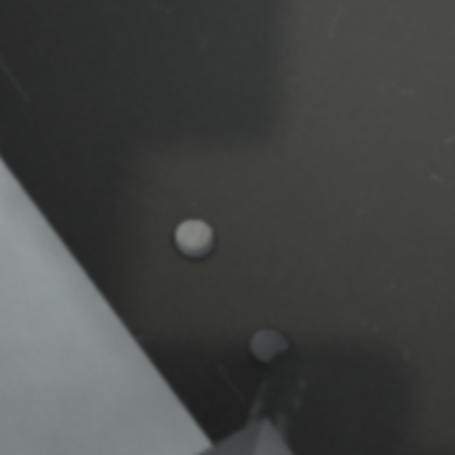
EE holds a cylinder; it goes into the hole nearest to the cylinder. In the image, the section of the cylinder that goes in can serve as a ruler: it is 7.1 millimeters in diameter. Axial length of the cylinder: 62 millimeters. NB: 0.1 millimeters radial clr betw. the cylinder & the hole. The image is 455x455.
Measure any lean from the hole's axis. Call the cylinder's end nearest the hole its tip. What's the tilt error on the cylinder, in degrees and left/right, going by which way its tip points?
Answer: 5° right

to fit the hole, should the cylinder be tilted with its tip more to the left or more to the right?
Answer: left

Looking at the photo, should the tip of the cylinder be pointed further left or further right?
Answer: It should be pointed further left.

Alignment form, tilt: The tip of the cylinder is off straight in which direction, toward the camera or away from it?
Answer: The tip is off straight by 5° toward the camera.

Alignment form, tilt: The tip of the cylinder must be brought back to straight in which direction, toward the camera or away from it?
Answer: The tip must be brought back 5° away from the camera.

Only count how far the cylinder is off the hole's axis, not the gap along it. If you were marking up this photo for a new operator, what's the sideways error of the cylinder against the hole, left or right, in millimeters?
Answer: Right, 4.0 mm

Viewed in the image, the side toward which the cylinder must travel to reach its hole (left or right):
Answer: Left
